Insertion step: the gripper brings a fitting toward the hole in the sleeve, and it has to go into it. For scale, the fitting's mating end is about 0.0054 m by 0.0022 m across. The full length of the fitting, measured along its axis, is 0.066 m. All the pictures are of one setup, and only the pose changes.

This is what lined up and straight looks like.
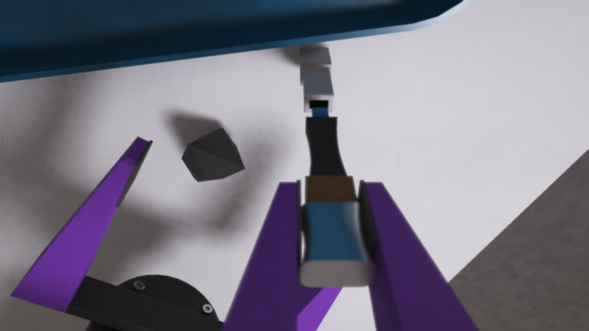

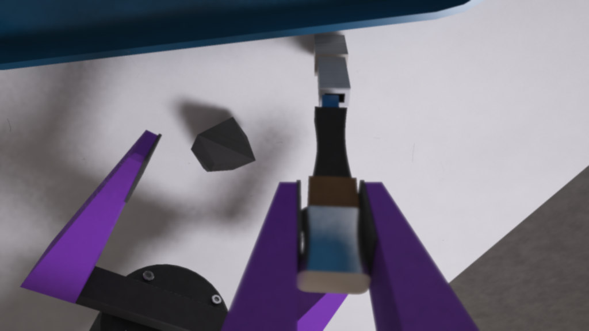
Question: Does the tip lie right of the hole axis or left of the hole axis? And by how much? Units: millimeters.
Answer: Left, 1.4 mm
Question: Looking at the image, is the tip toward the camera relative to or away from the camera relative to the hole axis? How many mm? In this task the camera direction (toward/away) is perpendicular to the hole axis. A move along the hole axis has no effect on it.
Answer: Toward, 0.7 mm
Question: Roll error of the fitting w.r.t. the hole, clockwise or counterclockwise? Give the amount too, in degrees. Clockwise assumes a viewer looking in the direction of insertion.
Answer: 0°
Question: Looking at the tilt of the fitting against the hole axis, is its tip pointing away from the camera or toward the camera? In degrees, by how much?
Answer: Toward, 3°
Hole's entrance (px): (334, 98)
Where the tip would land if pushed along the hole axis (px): (330, 96)
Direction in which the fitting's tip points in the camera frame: [0.06, -0.69, 0.72]

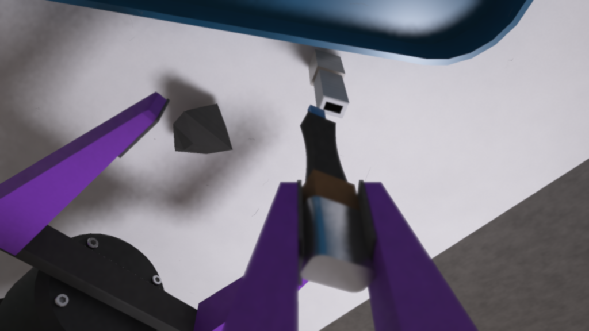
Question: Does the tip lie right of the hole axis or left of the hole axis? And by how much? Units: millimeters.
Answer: Left, 6.1 mm
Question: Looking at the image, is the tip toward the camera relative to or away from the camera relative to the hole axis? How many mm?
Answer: Toward, 6.2 mm
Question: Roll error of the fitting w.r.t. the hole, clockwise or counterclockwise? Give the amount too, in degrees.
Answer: Clockwise, 9°
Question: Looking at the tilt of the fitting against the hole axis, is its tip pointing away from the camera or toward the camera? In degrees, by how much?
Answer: 0°
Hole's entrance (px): (333, 107)
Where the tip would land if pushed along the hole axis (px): (314, 95)
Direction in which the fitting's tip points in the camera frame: [-0.02, -0.61, 0.80]

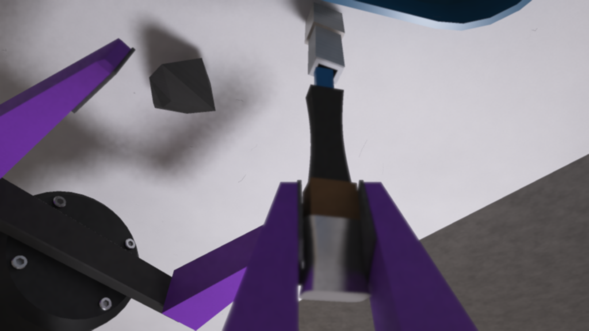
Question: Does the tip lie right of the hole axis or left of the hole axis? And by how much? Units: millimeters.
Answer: Left, 0.9 mm
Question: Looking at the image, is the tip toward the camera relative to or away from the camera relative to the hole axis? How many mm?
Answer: Toward, 3.6 mm
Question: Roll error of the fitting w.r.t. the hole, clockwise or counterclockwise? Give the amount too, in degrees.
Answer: Counterclockwise, 7°
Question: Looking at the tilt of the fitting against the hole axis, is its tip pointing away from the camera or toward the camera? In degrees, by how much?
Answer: Toward, 16°
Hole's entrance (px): (326, 71)
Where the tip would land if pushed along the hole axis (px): (322, 61)
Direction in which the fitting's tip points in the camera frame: [0.00, -0.85, 0.52]
